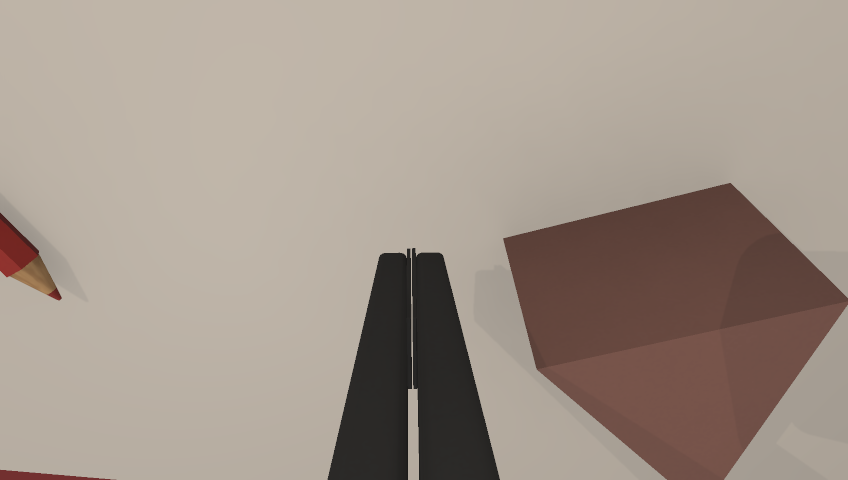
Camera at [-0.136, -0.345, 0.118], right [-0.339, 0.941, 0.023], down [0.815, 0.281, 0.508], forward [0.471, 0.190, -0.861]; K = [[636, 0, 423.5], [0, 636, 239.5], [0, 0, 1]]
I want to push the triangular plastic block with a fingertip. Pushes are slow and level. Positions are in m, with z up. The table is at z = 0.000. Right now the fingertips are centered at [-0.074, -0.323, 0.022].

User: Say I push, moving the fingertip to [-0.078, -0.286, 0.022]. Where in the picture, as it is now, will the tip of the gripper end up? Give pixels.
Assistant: [602, 317]

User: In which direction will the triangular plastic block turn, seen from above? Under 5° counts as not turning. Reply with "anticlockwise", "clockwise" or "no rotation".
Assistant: no rotation

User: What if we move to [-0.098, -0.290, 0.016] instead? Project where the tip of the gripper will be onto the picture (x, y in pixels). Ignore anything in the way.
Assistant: [626, 209]

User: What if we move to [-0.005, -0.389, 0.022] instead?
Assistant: [11, 452]
